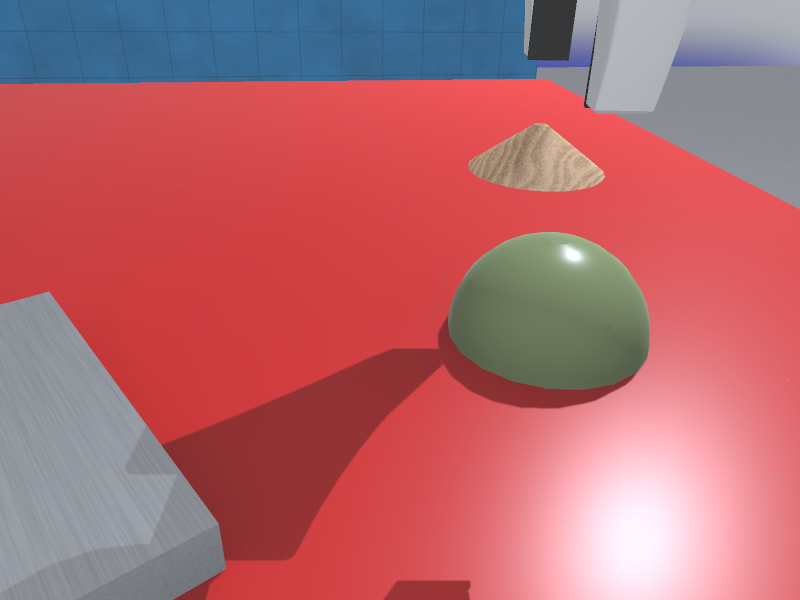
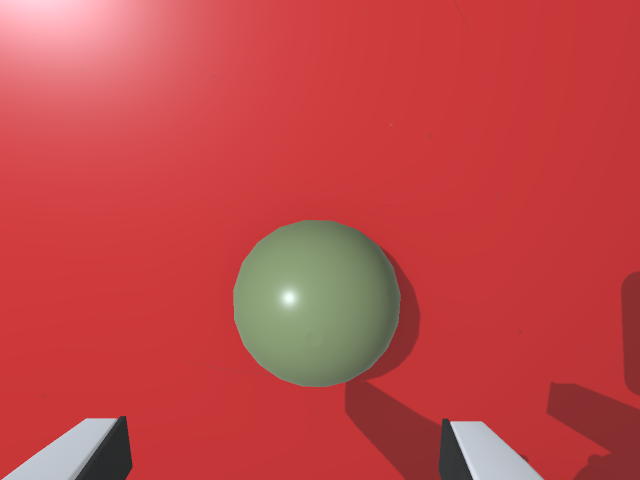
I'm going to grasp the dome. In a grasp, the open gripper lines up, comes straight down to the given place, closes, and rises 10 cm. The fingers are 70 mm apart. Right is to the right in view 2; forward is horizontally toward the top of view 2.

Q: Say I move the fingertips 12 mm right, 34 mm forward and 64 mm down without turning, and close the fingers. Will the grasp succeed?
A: No

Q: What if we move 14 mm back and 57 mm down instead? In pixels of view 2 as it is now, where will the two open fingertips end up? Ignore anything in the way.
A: (203, 363) and (398, 364)

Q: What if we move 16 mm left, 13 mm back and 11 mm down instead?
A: (92, 452) and (363, 455)

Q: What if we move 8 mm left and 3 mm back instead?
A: (96, 453) and (402, 456)

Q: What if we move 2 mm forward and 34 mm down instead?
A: (178, 358) and (412, 360)
